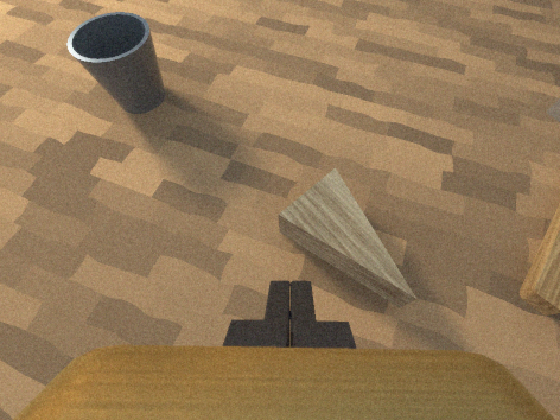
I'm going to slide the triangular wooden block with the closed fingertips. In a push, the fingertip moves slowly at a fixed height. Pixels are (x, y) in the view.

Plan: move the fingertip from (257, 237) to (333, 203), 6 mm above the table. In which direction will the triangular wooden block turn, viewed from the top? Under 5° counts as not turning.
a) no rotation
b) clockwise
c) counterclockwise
b
